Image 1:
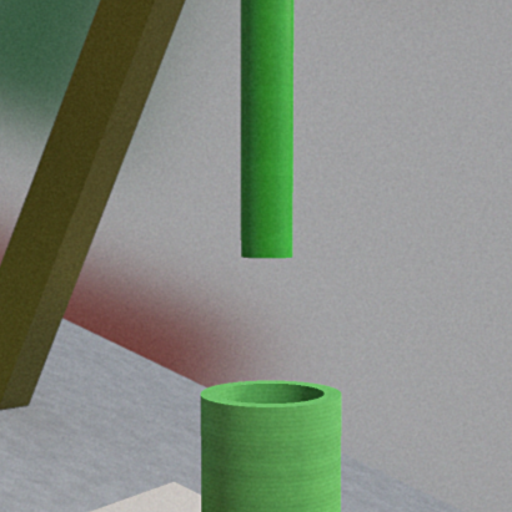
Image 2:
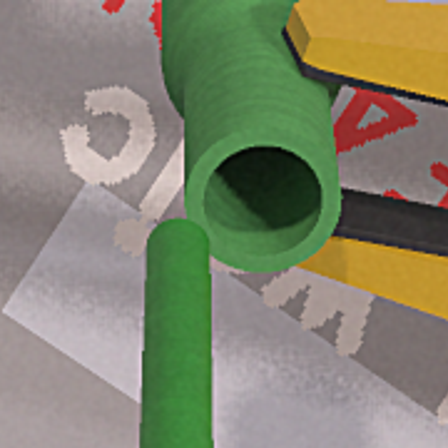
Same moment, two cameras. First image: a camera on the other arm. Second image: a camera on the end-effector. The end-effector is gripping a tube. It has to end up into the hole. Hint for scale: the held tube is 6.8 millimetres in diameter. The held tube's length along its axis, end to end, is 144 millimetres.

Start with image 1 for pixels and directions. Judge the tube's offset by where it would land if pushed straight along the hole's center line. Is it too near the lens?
No

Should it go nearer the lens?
Yes

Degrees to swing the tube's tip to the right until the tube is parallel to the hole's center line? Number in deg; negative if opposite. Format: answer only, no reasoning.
0.1
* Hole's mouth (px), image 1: (270, 393)
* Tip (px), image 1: (266, 256)
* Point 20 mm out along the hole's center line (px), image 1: (270, 232)
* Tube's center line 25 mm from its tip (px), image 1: (267, 62)
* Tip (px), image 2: (178, 247)
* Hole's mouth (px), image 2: (263, 201)
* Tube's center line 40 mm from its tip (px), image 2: (176, 438)
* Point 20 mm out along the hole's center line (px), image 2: (268, 282)
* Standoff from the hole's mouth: 16 mm
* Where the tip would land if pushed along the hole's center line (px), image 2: (178, 183)
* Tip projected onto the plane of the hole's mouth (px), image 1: (266, 379)

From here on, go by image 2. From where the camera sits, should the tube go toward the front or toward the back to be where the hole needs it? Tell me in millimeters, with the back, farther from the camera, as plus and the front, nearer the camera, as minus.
+3 mm

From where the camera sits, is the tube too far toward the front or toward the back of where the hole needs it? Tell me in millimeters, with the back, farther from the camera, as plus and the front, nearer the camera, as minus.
-3 mm
